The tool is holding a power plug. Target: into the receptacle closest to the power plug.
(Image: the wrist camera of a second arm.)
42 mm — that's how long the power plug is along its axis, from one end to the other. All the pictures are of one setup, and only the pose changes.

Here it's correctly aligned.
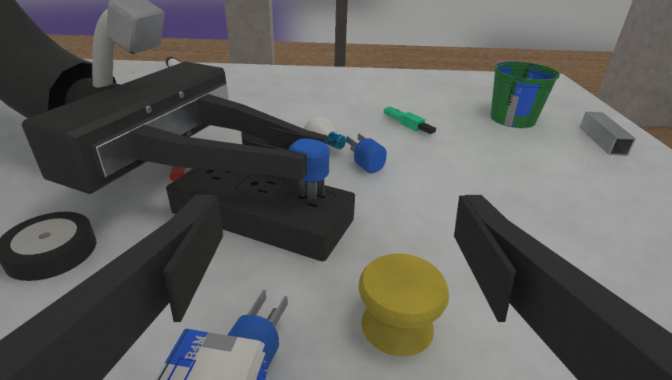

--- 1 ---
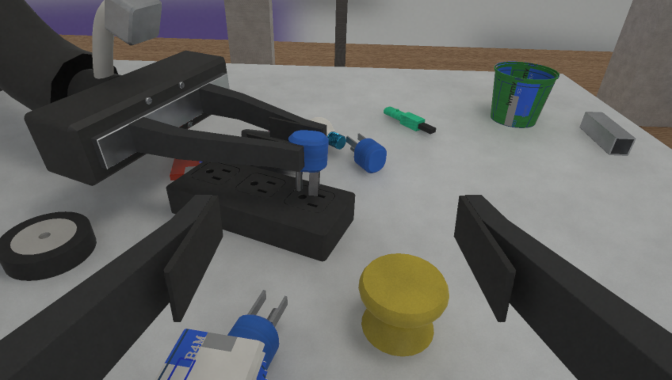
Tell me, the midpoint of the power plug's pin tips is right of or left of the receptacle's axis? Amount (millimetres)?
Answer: 2.0 mm left
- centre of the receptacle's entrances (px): [309, 198]
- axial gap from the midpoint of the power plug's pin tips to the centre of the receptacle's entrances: 5.9 mm

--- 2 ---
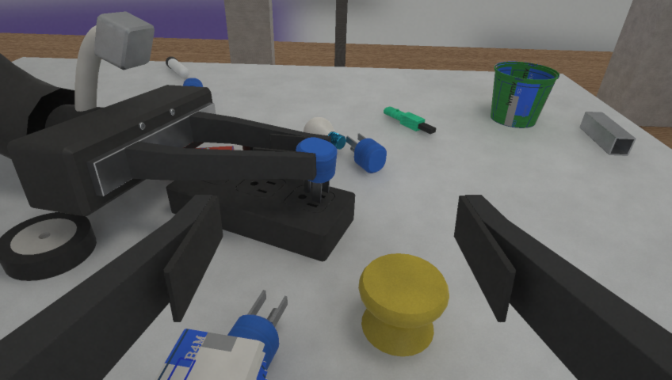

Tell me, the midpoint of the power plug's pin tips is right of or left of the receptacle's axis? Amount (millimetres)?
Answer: 3.2 mm right
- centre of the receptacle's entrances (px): [309, 198]
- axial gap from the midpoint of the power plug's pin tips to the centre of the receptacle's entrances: 2.7 mm

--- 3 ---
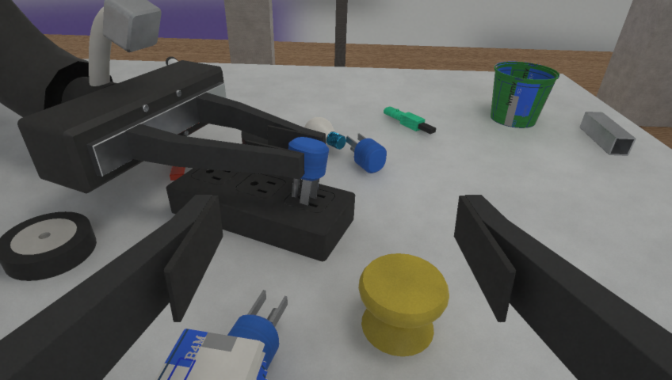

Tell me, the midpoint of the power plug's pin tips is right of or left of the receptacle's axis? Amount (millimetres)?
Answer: 5.7 mm left
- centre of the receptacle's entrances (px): [309, 198]
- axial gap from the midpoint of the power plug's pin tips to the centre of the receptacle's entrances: 3.0 mm

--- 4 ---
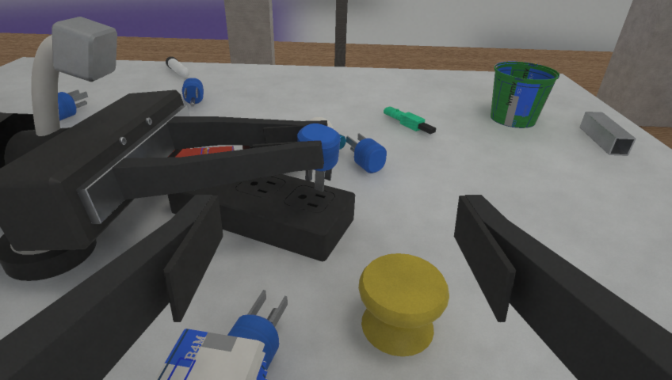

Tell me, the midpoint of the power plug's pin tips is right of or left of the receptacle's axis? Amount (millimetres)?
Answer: 4.6 mm right
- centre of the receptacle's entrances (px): [309, 198]
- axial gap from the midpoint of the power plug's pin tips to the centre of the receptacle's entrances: 15.0 mm

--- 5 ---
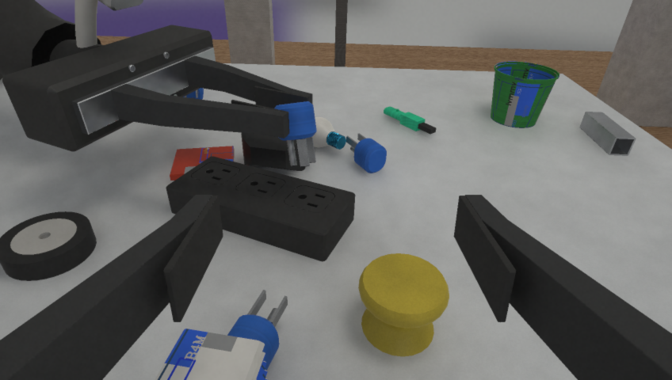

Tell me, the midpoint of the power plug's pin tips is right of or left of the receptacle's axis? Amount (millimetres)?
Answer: 5.4 mm left
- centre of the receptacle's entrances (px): [309, 198]
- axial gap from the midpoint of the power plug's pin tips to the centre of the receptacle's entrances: 25.7 mm

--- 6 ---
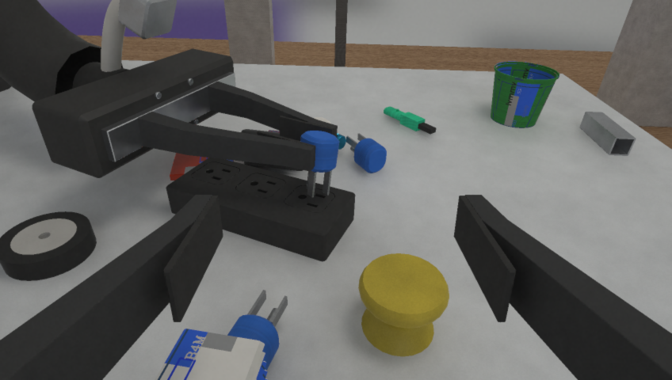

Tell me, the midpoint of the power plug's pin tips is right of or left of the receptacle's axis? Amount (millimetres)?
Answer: 3.0 mm right
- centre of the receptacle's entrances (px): [309, 198]
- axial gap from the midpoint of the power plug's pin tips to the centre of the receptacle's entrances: 5.9 mm

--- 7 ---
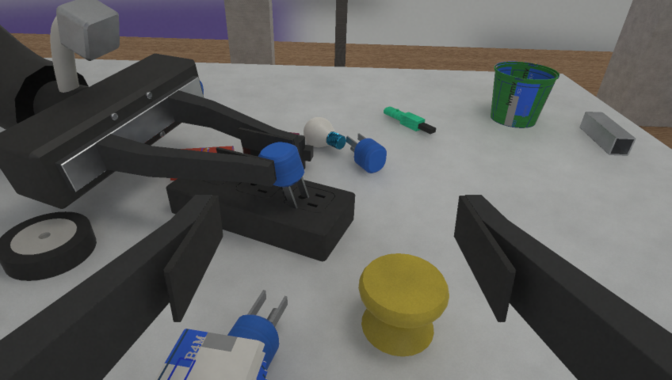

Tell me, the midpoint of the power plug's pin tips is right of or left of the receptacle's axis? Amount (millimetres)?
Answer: 10.8 mm left
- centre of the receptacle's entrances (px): [309, 198]
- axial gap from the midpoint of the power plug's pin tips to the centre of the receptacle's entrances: 1.8 mm
